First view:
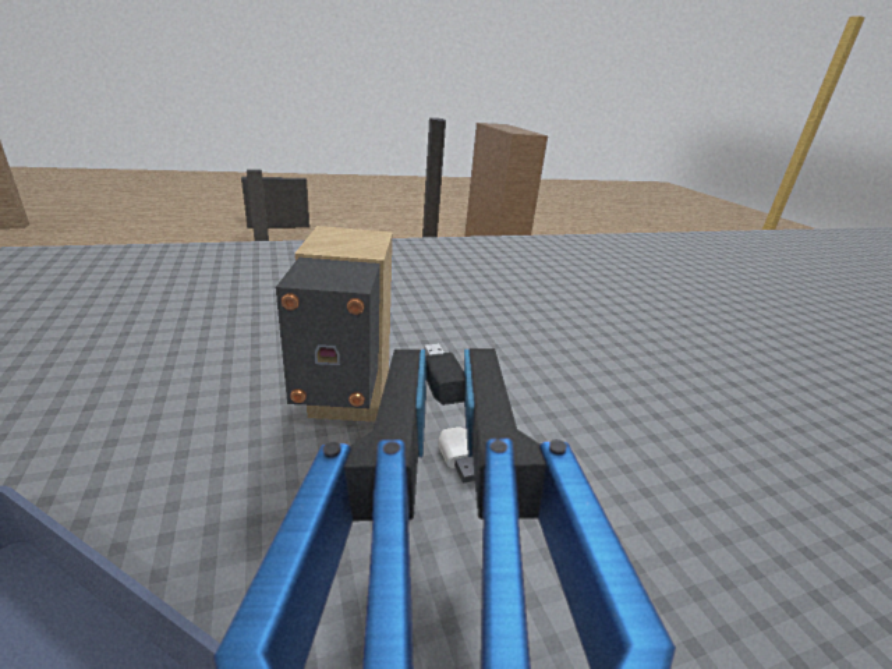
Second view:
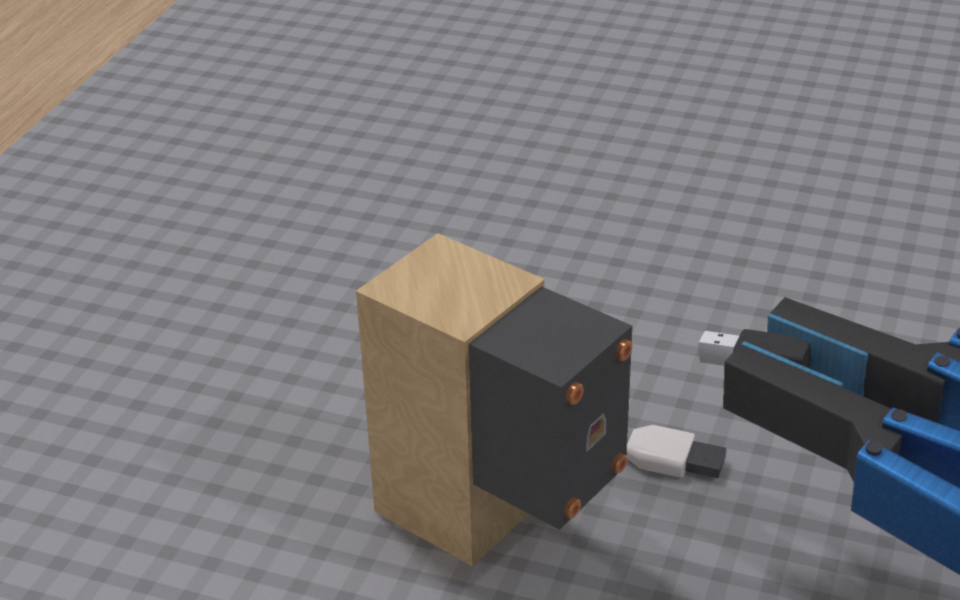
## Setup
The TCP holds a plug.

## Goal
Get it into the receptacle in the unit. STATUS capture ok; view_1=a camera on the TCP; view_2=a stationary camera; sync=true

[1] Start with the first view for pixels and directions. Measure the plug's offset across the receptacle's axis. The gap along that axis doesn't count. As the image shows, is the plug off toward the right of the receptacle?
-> Yes
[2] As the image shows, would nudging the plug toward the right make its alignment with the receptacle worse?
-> Yes
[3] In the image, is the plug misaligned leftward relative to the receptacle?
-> No
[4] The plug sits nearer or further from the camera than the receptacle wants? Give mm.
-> Nearer, 18.0 mm.
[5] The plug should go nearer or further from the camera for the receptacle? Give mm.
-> Further, 18.0 mm.
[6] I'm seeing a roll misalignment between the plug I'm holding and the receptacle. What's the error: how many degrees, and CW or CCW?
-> 5° CCW
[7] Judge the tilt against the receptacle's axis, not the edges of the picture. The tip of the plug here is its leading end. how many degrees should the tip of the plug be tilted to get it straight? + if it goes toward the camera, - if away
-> +10°
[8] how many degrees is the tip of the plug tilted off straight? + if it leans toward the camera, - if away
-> -10°
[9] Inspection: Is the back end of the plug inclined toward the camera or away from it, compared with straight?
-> The back end is inclined 10° toward the camera.
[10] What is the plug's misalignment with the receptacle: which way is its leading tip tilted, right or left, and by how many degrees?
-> Left, 11 degrees
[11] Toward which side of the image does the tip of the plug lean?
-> Left
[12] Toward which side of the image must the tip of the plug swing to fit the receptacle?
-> Right
